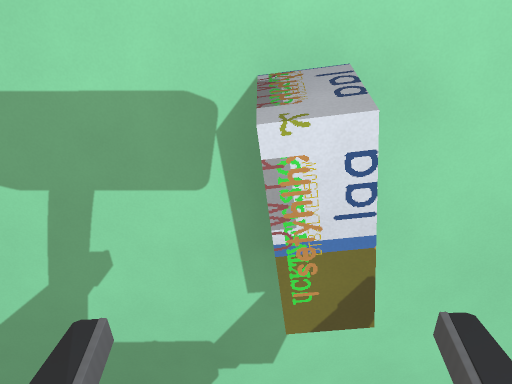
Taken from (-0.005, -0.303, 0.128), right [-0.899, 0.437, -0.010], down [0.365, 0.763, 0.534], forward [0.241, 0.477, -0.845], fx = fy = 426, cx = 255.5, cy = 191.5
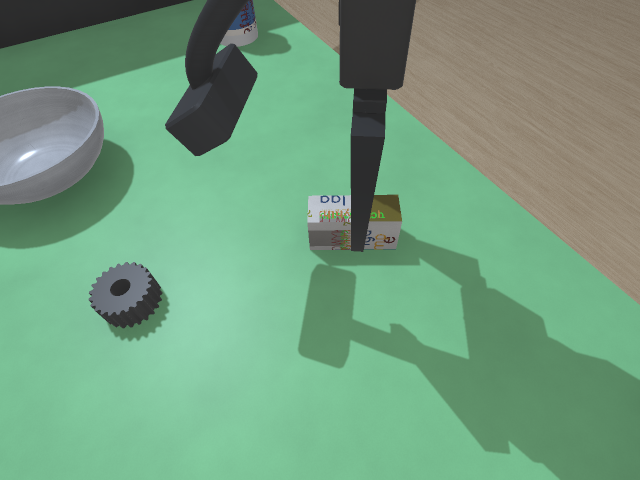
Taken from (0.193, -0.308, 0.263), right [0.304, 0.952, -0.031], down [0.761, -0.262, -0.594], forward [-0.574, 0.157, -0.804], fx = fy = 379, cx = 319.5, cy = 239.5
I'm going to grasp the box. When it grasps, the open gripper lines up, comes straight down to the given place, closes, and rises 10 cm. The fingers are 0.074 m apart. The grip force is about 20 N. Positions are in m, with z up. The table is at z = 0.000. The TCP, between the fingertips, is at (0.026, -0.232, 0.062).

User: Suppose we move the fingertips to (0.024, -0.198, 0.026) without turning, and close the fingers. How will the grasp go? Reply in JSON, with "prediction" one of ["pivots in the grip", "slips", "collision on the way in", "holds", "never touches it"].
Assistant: {"prediction": "holds"}

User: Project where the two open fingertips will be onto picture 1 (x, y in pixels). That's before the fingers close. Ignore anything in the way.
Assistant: (206, 302) and (427, 298)

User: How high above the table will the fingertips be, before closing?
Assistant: 0.026 m

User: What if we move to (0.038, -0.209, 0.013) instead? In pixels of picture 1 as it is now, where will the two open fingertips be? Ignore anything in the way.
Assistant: (163, 268) and (371, 263)

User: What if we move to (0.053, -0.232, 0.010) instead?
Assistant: (93, 231) and (306, 226)
